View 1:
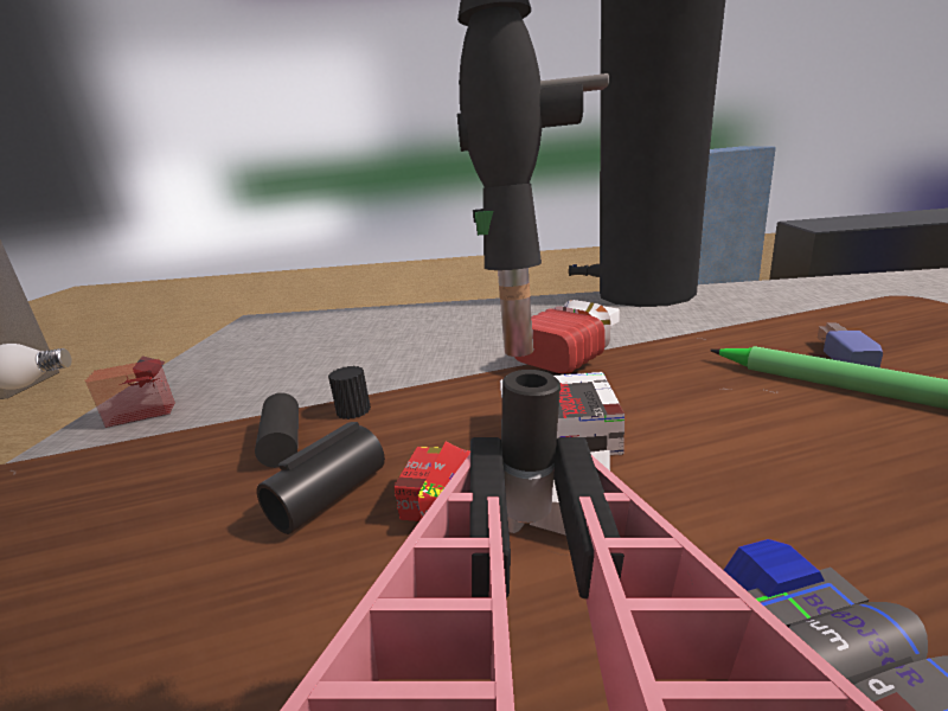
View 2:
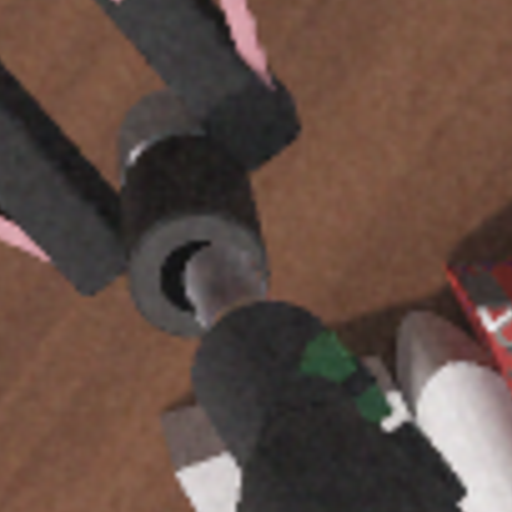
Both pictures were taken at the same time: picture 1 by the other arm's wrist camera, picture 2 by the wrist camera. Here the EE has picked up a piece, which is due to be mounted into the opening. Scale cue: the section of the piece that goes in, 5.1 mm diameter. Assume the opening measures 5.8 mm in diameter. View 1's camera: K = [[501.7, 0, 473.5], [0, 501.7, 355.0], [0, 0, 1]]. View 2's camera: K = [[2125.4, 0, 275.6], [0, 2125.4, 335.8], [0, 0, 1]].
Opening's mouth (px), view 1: x=531, y=380
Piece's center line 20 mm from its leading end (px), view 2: x=281, y=403

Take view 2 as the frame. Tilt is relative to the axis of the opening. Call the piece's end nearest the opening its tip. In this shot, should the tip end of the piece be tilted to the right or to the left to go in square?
It should be tilted to the right.
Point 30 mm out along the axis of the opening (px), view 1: x=539, y=208
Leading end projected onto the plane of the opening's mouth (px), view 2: x=212, y=240
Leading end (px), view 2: x=218, y=274
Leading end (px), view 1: x=519, y=352
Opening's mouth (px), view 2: x=199, y=277

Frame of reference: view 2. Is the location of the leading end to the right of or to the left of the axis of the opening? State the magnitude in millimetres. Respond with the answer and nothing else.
1.4 mm right

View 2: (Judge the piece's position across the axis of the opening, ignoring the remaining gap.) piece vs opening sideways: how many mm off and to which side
1.4 mm, right
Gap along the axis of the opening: 6.2 mm
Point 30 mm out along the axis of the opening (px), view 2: x=230, y=478
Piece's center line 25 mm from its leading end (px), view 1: x=508, y=201

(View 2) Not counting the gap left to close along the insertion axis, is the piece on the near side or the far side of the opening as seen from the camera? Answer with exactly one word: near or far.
near
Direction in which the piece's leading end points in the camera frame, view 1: [0.10, 0.95, 0.31]
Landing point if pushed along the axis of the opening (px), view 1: x=517, y=384
